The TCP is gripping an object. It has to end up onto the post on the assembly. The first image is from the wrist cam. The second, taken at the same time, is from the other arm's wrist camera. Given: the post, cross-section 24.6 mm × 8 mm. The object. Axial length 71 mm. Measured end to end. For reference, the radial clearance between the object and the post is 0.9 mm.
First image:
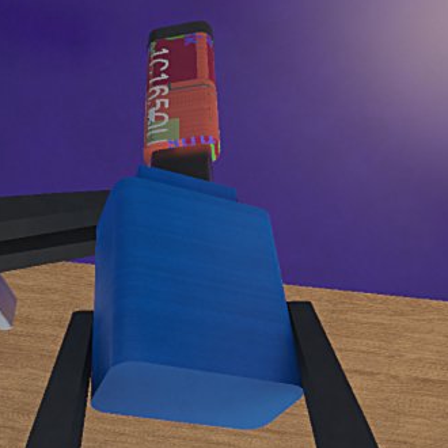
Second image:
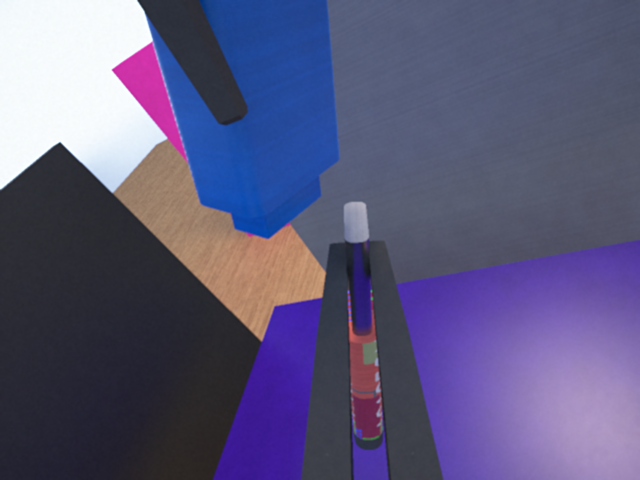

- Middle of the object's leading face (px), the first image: (180, 193)
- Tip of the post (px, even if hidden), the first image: (182, 241)
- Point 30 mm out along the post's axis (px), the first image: (183, 310)
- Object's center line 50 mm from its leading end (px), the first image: (190, 326)
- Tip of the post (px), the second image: (355, 220)
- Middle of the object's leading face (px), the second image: (280, 211)
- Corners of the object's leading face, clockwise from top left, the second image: (233, 229), (289, 188), (322, 195), (268, 240)
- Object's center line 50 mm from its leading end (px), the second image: (253, 61)
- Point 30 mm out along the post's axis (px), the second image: (350, 139)
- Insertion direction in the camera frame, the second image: [0.10, 0.80, 0.60]
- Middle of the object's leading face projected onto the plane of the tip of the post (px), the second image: (281, 220)
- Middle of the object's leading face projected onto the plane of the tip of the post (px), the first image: (180, 185)
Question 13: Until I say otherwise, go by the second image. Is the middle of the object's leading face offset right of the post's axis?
No
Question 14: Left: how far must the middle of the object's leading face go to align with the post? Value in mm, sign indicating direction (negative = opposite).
-25.9
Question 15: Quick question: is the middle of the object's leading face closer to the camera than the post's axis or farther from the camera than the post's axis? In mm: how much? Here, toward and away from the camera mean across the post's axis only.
Farther, 6.1 mm
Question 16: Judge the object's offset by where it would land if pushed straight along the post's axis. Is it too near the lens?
No
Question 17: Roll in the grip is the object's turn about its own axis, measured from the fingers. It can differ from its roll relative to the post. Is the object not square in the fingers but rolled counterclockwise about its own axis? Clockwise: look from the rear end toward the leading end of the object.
No
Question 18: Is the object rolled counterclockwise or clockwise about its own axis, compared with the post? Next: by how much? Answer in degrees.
Clockwise, 31°
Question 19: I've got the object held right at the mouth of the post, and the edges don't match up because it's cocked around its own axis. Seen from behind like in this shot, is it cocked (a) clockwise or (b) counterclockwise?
a
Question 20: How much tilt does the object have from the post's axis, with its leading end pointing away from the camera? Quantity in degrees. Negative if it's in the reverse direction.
-3
